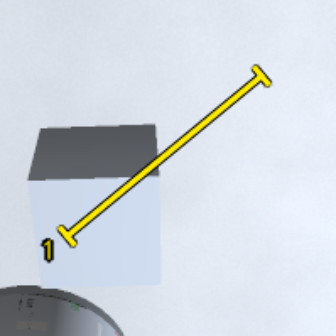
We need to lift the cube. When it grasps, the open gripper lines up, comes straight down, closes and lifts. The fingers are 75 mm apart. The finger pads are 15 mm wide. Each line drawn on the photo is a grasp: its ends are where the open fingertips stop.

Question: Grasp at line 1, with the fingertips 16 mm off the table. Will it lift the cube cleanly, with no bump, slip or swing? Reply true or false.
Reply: false
